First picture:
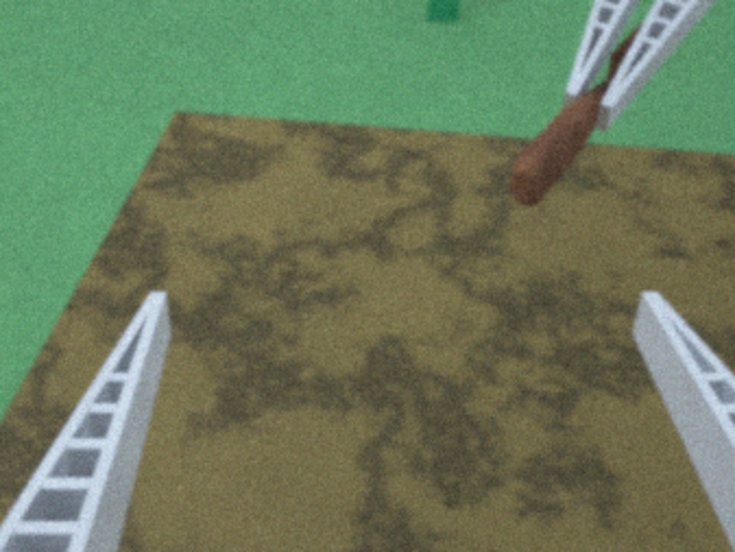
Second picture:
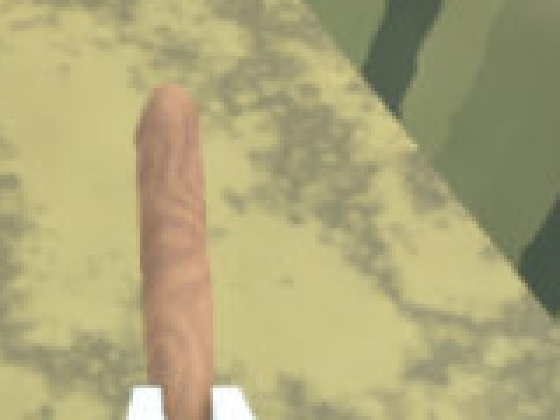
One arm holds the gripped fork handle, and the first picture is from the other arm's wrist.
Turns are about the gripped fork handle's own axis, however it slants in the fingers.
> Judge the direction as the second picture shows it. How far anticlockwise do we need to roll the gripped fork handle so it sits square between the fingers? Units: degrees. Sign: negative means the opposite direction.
10

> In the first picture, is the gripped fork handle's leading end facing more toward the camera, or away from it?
toward

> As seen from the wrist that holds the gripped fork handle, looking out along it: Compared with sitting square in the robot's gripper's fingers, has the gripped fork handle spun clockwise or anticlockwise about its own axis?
clockwise

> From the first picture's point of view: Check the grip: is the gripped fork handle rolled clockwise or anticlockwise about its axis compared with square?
anticlockwise

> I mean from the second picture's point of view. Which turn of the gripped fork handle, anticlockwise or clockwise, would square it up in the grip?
anticlockwise
